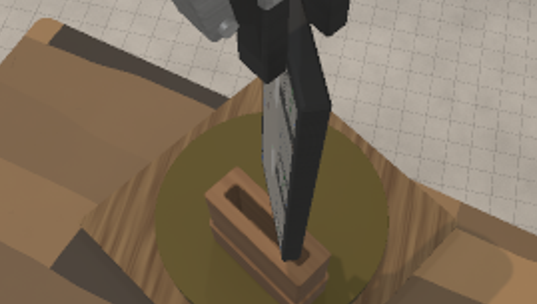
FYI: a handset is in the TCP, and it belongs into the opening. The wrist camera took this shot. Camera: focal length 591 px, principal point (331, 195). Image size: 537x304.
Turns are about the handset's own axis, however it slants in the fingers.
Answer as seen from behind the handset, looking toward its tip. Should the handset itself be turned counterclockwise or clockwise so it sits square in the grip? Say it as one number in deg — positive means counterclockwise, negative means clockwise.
32
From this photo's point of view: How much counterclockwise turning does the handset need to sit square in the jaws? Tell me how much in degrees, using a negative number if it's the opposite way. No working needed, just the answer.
32
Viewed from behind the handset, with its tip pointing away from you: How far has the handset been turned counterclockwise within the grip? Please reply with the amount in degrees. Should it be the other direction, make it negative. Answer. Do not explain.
-32
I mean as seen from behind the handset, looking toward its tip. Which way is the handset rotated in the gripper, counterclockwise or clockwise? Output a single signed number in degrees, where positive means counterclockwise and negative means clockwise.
-32
